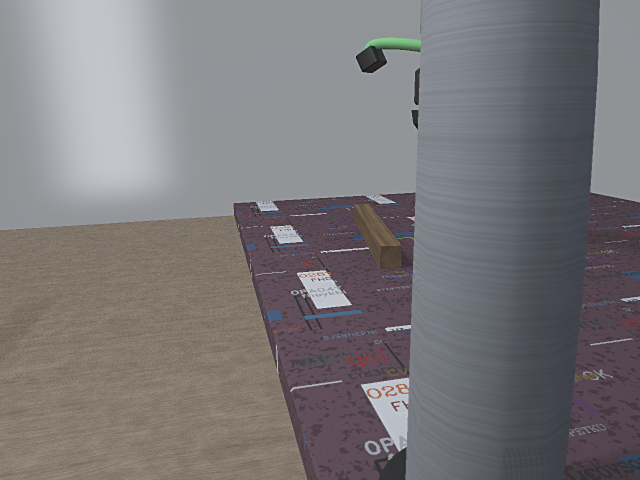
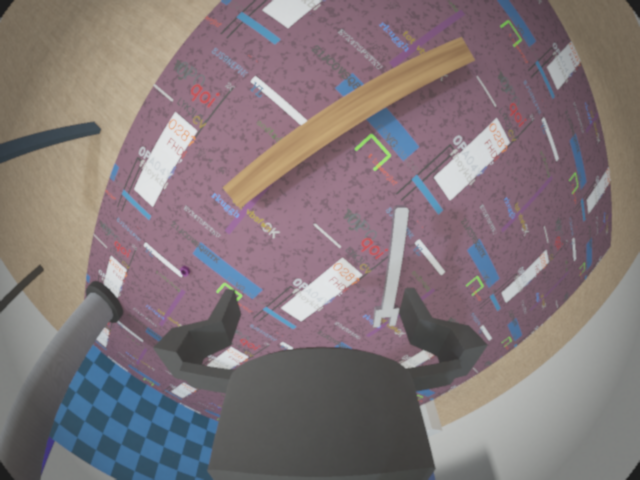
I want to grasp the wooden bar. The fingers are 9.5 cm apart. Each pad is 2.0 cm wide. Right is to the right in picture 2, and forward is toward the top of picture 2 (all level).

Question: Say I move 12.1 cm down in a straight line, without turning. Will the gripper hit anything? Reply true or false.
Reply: false
